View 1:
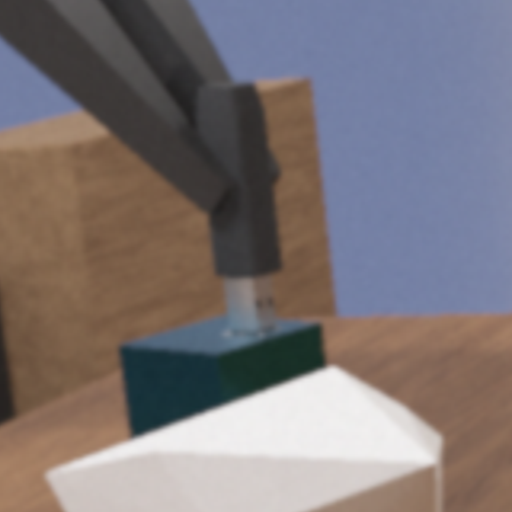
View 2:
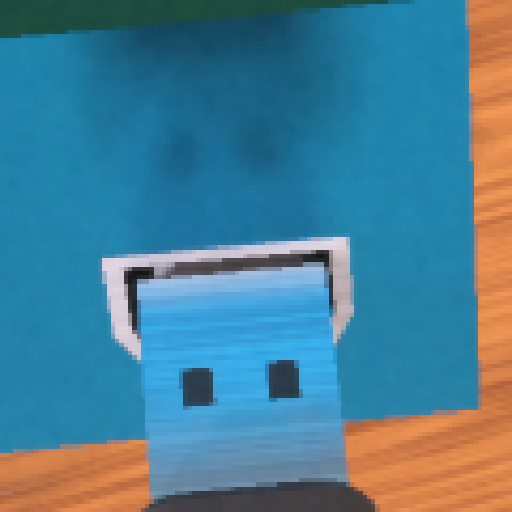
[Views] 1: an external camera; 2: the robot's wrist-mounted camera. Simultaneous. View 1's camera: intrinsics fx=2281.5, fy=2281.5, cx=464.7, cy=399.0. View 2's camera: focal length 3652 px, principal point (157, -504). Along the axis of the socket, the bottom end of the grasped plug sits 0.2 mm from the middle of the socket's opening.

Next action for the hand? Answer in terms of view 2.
It's lined up and straight, so slide it straight in.
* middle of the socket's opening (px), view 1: (254, 330)
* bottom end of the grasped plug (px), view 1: (255, 329)
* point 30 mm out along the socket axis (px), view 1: (238, 189)
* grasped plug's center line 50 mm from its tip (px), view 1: (227, 92)
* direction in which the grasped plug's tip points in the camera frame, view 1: [0.09, 0.97, 0.22]
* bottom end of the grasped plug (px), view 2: (235, 315)
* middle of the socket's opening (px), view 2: (232, 310)
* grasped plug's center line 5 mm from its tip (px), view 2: (244, 416)
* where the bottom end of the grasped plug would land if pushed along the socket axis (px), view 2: (235, 311)
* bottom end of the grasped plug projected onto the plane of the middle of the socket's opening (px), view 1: (255, 329)
